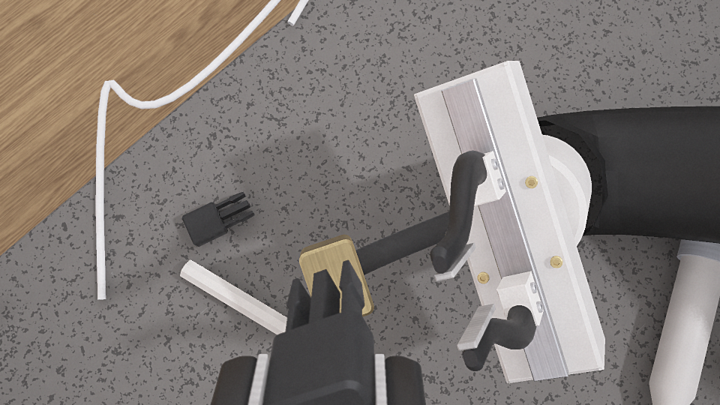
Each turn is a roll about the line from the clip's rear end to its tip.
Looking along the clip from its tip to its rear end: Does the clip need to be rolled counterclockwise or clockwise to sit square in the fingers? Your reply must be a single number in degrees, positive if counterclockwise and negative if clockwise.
24.0
